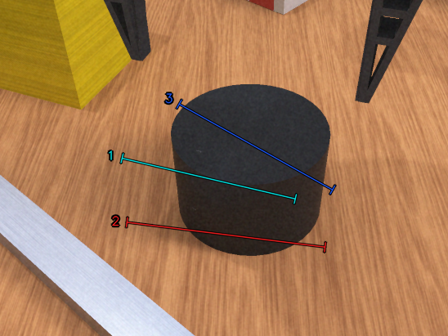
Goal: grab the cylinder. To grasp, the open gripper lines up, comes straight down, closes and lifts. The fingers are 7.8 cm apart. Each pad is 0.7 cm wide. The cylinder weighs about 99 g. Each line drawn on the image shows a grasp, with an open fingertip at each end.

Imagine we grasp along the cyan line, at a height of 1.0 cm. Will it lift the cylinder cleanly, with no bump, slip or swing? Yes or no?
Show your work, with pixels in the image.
Open fingertips: (122, 158) and (295, 198)
Way in: a finger hits the cylinder at (304, 139).
Answer: No
